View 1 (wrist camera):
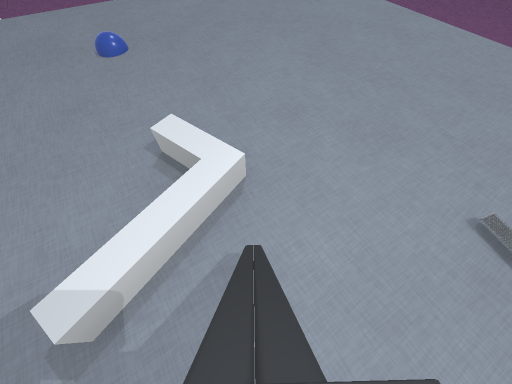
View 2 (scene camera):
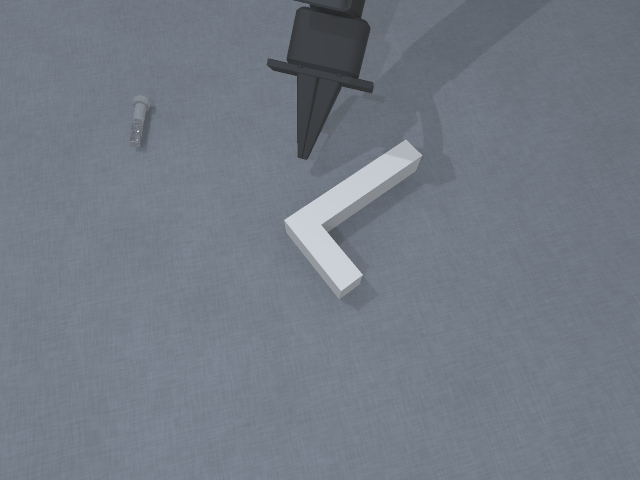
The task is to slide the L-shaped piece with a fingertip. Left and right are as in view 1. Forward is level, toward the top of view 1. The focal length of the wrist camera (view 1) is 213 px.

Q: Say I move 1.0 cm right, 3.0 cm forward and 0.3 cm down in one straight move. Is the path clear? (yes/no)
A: yes
